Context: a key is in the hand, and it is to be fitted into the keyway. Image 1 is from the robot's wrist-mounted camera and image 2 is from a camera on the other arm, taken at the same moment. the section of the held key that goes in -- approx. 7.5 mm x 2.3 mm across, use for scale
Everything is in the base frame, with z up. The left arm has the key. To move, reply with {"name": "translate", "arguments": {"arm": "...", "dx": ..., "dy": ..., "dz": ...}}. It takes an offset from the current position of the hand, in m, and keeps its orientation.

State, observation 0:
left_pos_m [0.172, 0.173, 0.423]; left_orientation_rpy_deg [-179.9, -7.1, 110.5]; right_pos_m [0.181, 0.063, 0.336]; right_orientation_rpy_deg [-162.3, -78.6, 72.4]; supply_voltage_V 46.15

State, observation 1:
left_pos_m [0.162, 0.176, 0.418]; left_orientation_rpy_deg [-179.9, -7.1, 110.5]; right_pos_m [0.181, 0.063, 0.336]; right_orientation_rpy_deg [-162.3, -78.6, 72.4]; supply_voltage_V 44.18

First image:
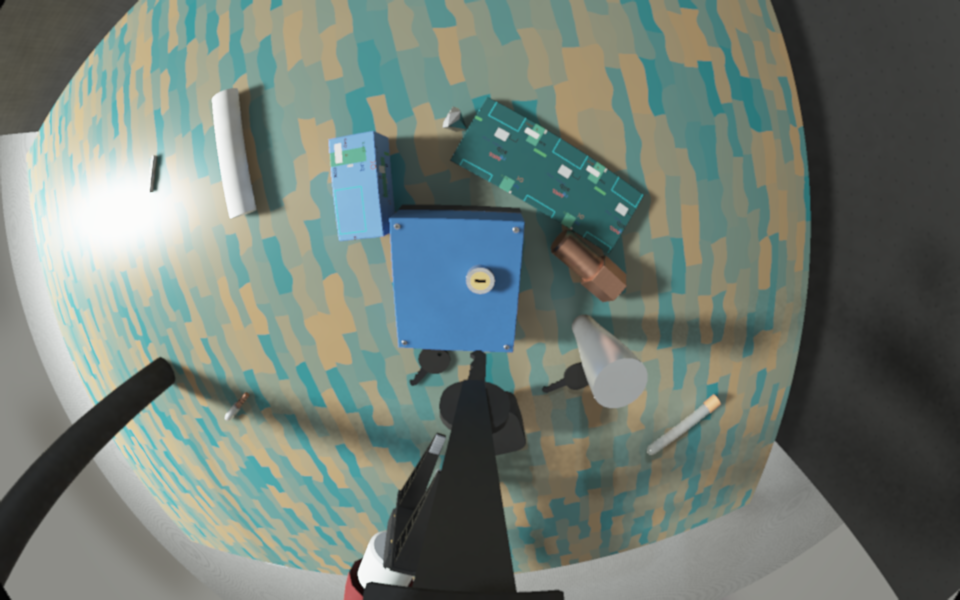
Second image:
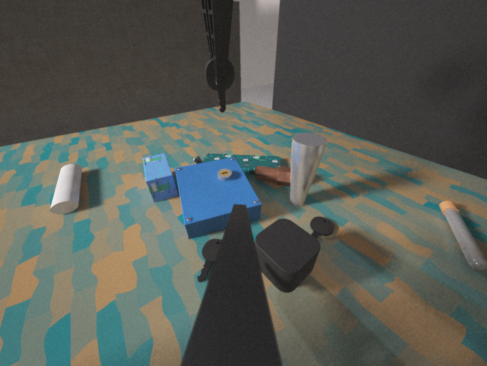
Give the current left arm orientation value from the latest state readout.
[-179.9, -7.1, 110.5]
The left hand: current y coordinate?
0.176 m
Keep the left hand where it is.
{"name": "translate", "arguments": {"arm": "left", "dx": 0.000, "dy": 0.000, "dz": 0.000}}
